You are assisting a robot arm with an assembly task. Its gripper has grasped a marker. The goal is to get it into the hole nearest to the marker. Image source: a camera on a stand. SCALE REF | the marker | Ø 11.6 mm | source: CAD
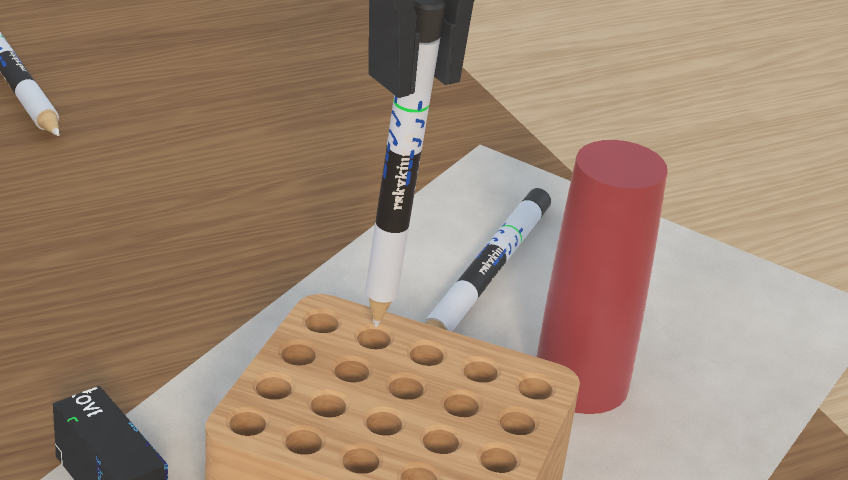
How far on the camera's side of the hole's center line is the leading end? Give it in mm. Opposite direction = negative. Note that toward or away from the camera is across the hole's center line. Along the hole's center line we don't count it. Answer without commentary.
-0.9

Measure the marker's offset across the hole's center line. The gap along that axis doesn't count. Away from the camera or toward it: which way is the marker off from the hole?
away

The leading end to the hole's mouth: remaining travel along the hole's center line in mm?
4.0 mm

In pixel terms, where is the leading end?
(376, 326)

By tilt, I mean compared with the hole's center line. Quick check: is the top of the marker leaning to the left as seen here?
No.

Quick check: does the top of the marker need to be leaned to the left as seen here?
Yes.

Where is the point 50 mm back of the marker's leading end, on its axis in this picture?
(393, 212)

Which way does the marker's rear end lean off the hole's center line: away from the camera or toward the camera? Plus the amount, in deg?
Toward, 2°

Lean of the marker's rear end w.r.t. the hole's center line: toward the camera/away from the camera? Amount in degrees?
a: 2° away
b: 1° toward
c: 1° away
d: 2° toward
d

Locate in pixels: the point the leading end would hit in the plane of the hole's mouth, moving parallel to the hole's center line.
(375, 335)

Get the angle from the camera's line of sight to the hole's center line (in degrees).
52°

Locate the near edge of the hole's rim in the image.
(373, 346)

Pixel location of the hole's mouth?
(374, 336)

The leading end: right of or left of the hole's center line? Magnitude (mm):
Right, 0.4 mm
